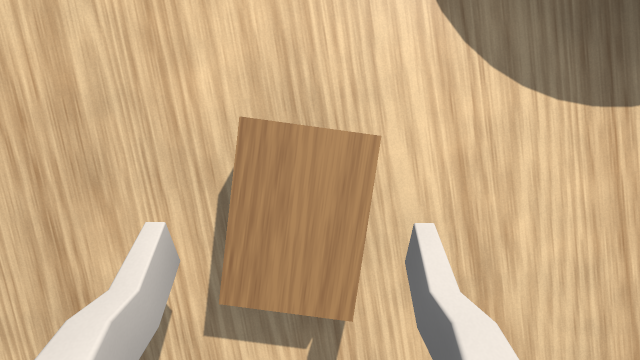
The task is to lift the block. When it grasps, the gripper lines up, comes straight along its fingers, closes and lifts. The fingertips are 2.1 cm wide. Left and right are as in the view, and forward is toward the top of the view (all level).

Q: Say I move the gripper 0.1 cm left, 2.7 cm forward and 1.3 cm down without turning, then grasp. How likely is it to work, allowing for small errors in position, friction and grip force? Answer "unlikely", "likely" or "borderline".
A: likely

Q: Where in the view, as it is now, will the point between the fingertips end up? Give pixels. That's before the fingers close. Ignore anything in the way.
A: (291, 159)

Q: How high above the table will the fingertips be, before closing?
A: 4.7 cm

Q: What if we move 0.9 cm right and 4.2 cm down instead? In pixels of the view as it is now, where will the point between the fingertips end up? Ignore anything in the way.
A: (319, 216)

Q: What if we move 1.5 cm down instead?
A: (294, 231)

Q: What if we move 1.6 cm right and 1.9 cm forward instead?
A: (341, 186)

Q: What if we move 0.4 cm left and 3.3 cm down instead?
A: (286, 221)

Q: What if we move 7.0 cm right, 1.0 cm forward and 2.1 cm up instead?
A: (538, 228)

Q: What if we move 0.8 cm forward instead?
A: (291, 219)

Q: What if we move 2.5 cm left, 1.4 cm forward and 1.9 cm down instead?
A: (228, 194)
